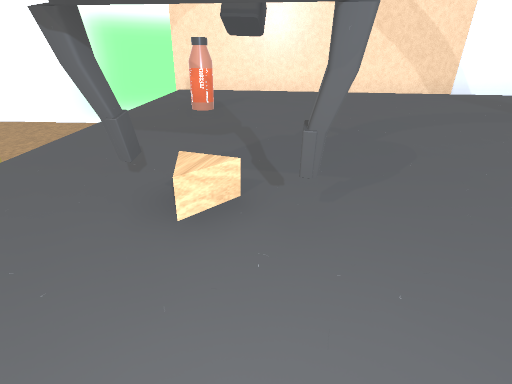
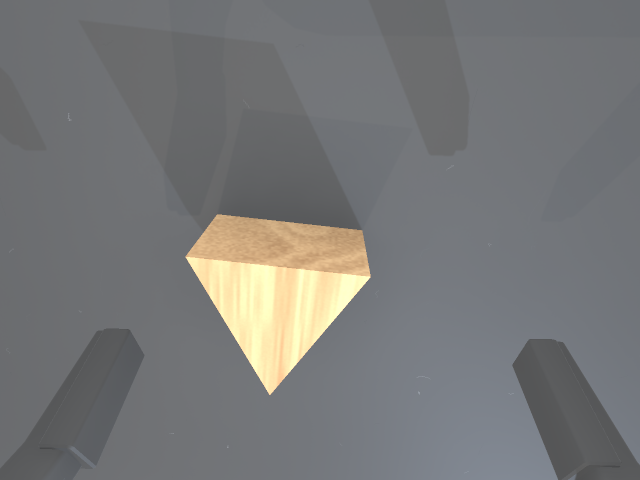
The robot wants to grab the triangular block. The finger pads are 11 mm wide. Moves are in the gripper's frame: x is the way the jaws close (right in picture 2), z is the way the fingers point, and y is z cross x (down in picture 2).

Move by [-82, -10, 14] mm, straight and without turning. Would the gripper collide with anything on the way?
Yes

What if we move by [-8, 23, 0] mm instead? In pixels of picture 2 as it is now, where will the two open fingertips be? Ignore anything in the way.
[135, 380] and [467, 389]

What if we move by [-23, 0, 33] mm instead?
[114, 261] and [419, 267]

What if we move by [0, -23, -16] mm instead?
[72, 346] and [588, 360]

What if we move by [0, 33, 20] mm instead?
[186, 345] and [468, 352]

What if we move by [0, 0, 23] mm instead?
[166, 283] and [492, 290]
